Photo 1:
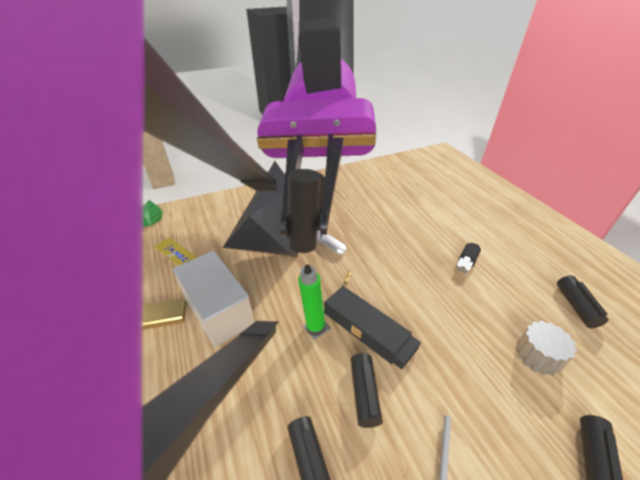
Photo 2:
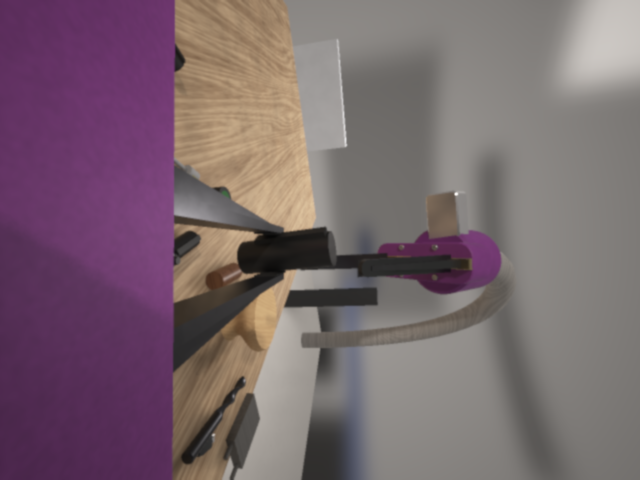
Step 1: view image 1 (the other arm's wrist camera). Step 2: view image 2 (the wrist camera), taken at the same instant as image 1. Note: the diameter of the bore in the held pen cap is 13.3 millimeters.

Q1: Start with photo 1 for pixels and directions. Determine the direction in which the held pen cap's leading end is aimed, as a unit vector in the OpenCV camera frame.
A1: [-0.05, 0.81, 0.59]

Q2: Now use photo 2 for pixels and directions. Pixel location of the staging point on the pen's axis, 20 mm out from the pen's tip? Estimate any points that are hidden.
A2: (216, 261)

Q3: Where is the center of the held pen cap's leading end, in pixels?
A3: (245, 257)

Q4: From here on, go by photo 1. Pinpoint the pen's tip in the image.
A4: (307, 266)

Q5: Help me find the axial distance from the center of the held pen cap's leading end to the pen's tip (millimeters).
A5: 31

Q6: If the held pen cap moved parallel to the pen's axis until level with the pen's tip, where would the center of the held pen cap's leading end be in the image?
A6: (307, 277)

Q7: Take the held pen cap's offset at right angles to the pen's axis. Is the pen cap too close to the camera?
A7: Yes.

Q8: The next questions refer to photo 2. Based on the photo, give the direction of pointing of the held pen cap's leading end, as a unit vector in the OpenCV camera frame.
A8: [-0.96, 0.11, 0.24]

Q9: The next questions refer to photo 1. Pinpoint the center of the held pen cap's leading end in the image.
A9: (302, 245)

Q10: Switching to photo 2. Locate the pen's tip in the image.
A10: (178, 260)

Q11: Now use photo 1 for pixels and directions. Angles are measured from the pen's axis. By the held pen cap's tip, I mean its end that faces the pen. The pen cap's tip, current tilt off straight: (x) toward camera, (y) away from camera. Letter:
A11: x

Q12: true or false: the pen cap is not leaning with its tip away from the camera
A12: true

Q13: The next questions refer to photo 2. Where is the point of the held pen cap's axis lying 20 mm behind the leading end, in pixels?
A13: (281, 254)

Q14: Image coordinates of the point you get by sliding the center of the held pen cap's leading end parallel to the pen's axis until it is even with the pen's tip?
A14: (189, 257)

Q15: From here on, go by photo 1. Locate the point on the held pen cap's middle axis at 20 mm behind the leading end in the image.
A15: (303, 217)

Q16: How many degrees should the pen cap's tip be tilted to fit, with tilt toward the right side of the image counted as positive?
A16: 7.7°

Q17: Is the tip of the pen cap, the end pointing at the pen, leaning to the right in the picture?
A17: No

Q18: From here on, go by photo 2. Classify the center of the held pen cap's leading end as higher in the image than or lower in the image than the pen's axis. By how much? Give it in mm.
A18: 2 mm higher

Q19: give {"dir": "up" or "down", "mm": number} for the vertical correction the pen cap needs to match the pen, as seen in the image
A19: {"dir": "down", "mm": 2}
